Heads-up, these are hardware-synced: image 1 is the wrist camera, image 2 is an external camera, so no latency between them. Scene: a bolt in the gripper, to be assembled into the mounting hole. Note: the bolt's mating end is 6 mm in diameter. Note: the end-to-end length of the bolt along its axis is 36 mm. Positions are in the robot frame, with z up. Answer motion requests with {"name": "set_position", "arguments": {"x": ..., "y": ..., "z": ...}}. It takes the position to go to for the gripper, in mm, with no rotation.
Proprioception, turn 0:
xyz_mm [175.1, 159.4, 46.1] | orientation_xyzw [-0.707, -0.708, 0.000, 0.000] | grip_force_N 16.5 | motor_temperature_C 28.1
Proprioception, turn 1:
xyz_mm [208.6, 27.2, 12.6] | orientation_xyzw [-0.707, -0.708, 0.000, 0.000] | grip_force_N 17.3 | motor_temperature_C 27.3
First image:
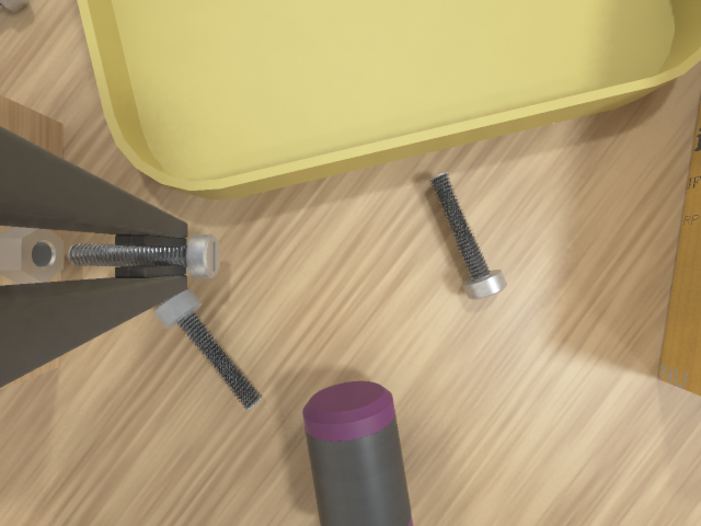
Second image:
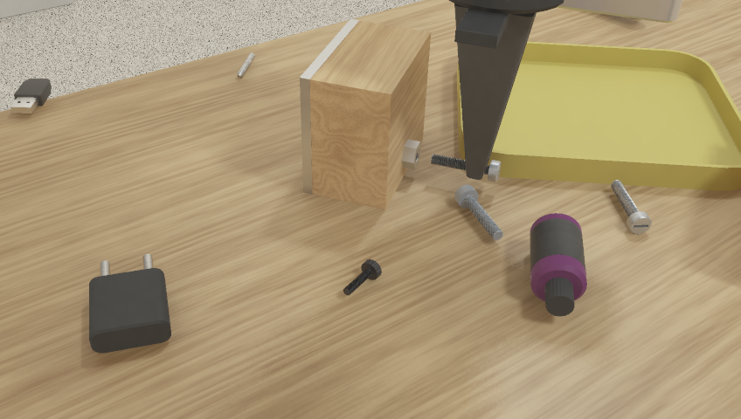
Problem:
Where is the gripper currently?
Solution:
[208.6, 27.2, 12.6]
